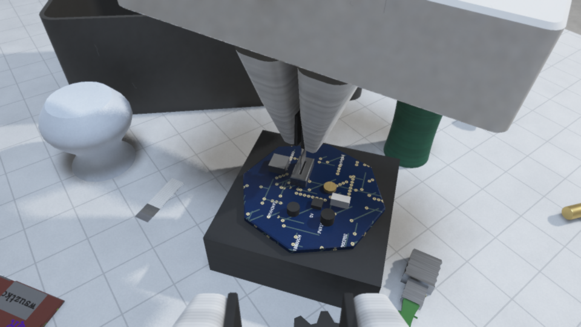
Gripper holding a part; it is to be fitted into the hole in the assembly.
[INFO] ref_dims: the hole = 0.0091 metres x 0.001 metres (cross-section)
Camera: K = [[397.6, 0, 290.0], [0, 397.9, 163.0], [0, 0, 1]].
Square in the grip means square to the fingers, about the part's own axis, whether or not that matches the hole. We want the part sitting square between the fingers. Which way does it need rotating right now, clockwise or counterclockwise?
It needs rotating clockwise, by 13°.
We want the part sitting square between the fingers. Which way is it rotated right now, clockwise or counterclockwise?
Right now it's rotated counterclockwise, by 13°.
